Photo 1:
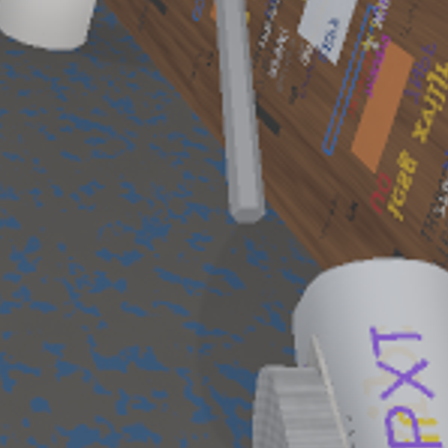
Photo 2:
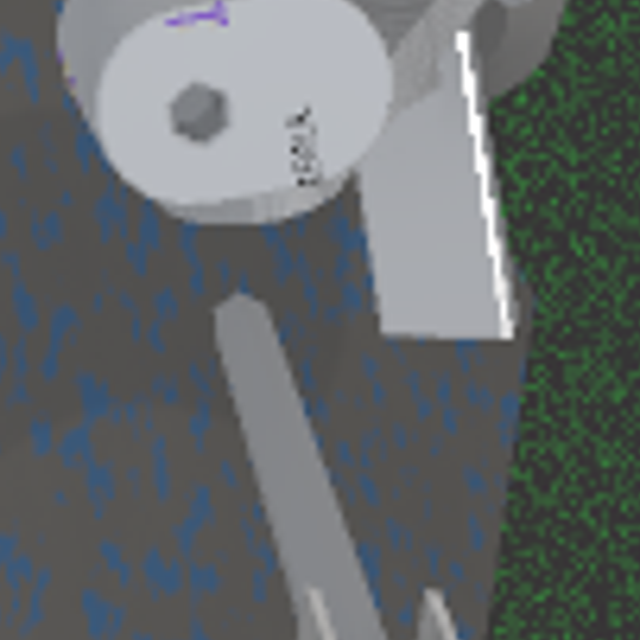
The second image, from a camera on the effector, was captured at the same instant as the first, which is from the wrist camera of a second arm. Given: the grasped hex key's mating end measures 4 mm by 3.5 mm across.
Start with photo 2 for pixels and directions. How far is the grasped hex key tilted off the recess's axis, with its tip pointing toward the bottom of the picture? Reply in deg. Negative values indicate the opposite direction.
0

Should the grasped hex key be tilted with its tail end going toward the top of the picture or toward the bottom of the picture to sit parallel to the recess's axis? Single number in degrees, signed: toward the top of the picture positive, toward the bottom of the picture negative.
0

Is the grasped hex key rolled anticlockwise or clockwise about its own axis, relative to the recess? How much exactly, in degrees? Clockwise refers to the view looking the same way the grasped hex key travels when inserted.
Clockwise, 5 degrees

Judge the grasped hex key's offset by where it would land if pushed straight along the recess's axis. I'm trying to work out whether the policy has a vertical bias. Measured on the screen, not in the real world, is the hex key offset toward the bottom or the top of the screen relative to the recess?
Bottom

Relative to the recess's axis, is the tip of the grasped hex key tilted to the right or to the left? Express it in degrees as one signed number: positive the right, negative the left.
6

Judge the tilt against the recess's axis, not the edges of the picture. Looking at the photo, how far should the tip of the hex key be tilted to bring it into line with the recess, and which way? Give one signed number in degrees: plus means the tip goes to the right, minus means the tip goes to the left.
-6°
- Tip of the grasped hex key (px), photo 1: (248, 215)
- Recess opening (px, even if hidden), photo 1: (356, 311)
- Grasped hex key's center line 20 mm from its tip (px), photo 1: (235, 72)
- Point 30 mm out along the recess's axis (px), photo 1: (318, 62)
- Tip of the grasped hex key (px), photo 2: (240, 320)
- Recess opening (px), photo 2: (200, 115)
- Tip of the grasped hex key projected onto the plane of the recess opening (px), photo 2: (204, 259)
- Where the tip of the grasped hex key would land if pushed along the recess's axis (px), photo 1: (256, 312)
